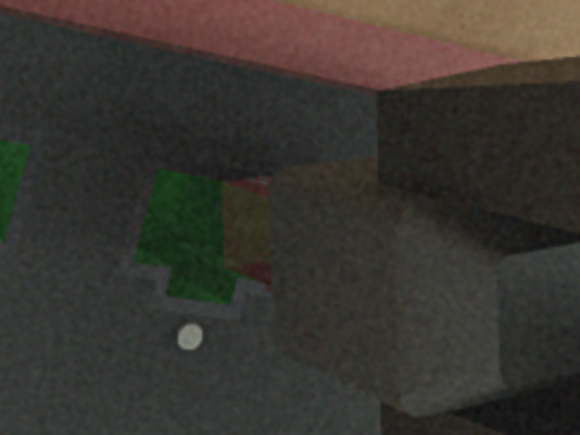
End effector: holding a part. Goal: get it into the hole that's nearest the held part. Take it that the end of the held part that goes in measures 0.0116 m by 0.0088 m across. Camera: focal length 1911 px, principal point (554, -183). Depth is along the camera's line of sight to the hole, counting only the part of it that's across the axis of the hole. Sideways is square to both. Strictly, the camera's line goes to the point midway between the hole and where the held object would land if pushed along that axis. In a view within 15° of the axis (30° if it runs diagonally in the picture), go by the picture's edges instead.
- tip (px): (288, 214)
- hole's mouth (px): (216, 227)
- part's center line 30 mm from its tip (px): (490, 281)
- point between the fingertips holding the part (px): (435, 261)
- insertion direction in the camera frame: [-0.53, -0.02, 0.85]
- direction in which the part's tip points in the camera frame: [-0.56, 0.02, 0.83]
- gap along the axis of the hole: 3.2 mm
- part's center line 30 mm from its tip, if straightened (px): (477, 300)
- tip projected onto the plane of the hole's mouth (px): (272, 206)
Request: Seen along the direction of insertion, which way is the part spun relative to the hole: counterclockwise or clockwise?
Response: It's spun counterclockwise.
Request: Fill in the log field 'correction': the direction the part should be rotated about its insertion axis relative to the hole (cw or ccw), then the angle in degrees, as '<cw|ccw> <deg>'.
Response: cw 17
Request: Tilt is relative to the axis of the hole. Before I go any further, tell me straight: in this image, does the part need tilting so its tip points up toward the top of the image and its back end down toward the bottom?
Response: Yes
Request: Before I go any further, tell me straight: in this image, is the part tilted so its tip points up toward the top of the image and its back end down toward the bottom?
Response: No
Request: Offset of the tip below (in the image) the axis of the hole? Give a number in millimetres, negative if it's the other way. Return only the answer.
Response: -3.3
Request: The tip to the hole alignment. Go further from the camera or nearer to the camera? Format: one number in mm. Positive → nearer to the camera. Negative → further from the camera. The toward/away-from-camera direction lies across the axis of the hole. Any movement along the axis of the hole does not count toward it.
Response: 3.7
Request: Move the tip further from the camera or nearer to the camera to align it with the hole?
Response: nearer
